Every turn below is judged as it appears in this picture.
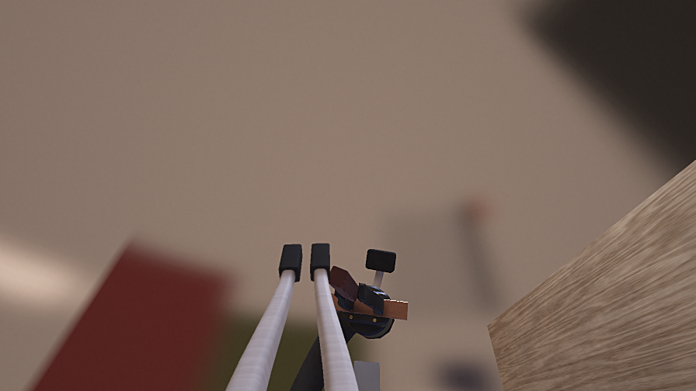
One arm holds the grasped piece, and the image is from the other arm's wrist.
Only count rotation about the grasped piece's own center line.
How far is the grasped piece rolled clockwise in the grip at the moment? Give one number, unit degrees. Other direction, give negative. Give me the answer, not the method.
16
